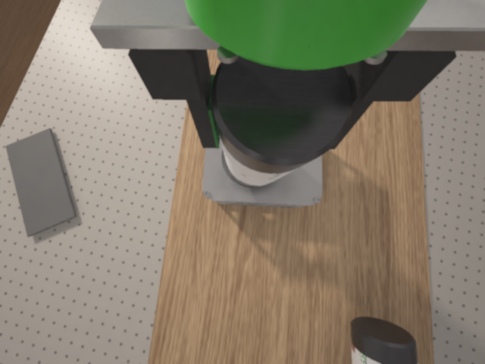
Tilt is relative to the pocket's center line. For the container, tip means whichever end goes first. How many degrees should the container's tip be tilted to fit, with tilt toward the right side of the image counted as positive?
3°

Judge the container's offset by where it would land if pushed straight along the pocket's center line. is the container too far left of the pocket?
no

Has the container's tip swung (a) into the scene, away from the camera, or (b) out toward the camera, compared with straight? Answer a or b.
a

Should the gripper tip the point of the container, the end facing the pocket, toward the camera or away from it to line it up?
Toward the camera

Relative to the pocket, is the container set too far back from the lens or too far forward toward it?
Too far forward toward the lens, 4.7 mm.

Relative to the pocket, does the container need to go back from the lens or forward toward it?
Back from the lens, 4.7 mm.

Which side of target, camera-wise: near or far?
Near.
